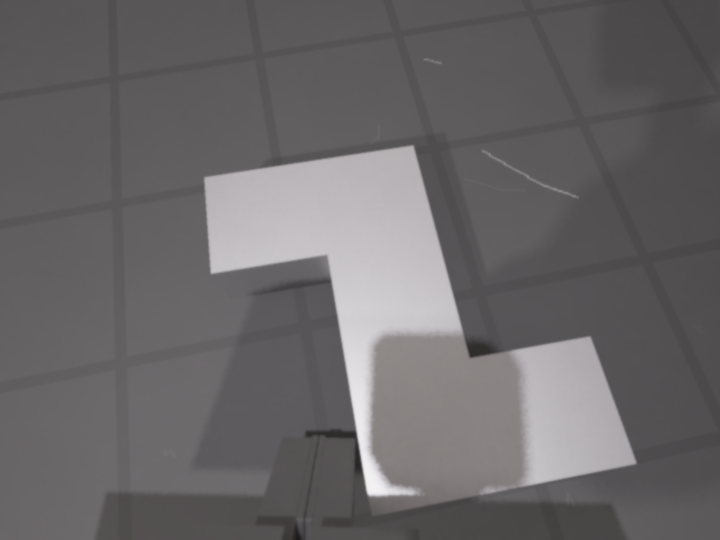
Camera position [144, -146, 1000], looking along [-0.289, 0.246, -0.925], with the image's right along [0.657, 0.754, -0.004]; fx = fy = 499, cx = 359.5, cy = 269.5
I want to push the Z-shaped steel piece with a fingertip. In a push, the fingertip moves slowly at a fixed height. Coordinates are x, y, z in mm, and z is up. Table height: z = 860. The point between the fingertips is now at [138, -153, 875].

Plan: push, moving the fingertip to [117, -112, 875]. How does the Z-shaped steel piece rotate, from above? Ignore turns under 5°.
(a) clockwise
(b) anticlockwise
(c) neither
b
